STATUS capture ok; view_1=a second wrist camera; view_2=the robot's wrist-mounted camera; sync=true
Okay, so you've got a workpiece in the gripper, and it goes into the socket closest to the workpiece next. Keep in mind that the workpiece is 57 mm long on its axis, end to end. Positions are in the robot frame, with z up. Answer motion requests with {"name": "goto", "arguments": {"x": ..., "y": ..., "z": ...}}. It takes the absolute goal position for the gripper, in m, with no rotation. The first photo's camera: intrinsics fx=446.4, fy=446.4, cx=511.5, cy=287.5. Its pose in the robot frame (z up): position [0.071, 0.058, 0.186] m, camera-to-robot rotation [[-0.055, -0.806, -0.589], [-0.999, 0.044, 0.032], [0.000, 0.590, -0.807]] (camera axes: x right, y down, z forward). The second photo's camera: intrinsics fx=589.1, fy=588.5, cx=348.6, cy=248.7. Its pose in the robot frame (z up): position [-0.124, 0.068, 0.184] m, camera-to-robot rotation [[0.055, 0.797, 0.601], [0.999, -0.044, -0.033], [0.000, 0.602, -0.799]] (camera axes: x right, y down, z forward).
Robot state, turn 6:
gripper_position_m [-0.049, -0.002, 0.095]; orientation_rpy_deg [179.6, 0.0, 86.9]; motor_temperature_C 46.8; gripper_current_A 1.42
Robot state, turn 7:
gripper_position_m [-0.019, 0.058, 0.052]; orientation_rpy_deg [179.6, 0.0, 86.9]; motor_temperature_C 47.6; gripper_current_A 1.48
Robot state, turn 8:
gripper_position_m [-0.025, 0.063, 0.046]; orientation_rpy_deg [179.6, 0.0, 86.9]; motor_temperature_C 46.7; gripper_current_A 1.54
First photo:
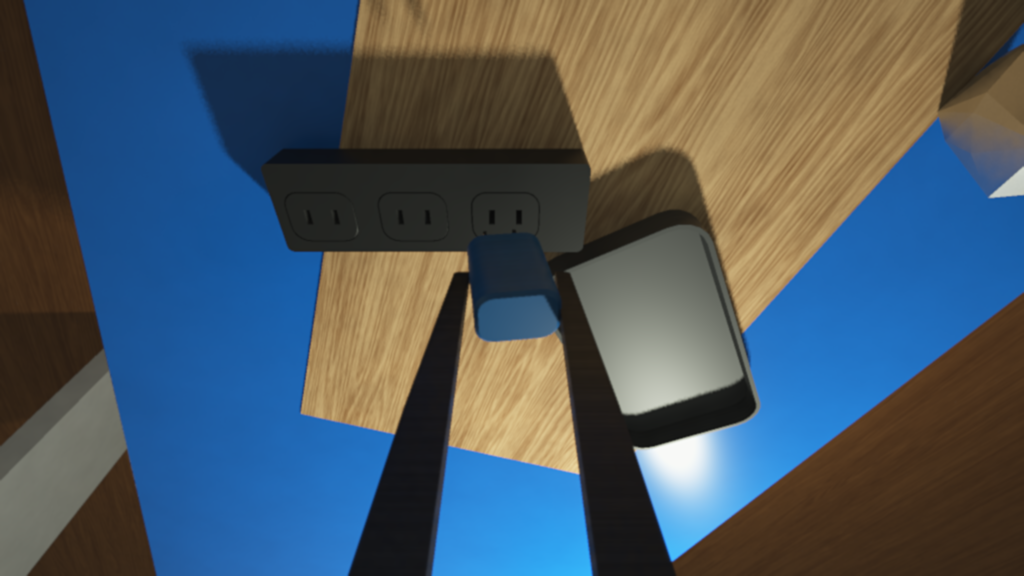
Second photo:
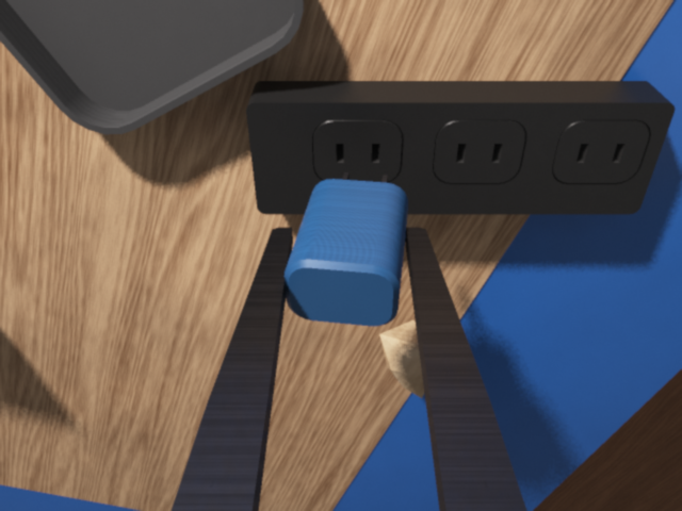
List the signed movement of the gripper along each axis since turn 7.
[-0.006, 0.005, -0.006]
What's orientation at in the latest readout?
[179.6, 0.0, 86.9]
